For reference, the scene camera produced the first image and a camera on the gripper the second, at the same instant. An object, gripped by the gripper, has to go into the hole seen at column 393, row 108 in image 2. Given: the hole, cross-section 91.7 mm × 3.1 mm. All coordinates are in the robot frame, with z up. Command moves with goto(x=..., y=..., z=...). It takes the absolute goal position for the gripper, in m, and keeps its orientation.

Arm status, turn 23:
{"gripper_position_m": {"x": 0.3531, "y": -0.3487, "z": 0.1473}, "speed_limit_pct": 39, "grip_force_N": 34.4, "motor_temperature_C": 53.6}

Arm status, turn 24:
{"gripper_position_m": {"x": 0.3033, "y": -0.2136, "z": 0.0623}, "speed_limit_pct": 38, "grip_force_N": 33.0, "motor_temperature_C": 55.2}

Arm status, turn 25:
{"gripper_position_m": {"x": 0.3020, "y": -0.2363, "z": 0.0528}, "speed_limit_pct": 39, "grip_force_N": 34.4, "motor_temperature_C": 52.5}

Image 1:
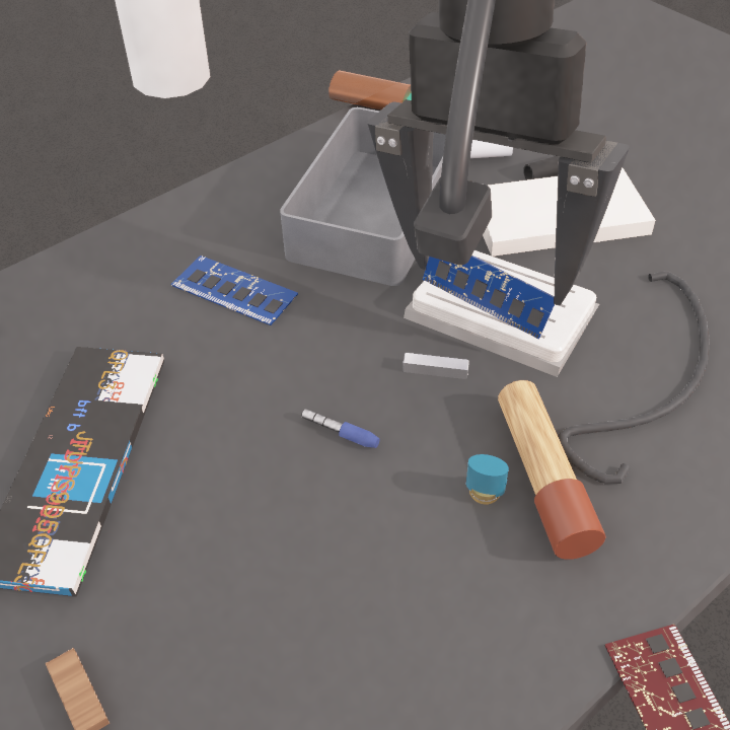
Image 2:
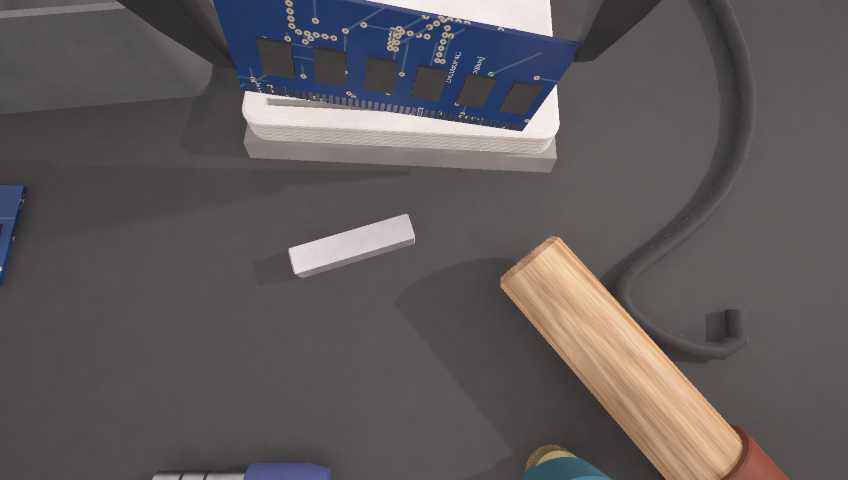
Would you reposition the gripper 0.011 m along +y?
goto(x=0.3020, y=-0.2253, z=0.0528)
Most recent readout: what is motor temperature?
52.5 C
